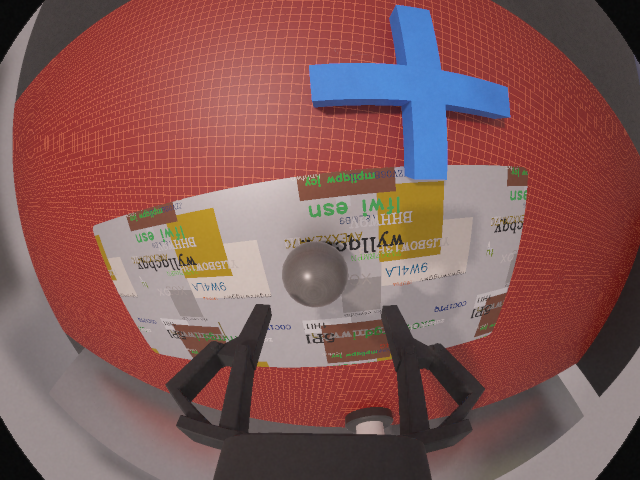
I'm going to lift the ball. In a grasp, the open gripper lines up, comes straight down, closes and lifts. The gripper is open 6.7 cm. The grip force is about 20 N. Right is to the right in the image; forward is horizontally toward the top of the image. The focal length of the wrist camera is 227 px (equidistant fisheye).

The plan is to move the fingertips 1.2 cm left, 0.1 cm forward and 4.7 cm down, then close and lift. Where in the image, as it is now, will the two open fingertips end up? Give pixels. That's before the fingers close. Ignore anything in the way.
(269, 271) and (354, 272)

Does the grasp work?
Yes.

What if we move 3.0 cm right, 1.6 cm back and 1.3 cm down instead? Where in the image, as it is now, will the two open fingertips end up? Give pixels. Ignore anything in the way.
(320, 318) and (414, 315)

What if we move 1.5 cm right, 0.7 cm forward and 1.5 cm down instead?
(297, 288) and (399, 288)

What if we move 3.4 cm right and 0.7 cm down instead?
(326, 305) and (427, 302)

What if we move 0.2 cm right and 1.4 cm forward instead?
(272, 291) and (389, 292)

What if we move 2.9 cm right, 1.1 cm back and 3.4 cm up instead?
(316, 370) and (438, 361)

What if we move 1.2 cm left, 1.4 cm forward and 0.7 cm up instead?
(245, 296) and (366, 299)

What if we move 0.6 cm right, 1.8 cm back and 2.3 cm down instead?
(287, 310) and (379, 310)

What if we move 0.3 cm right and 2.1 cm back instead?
(279, 335) and (380, 335)
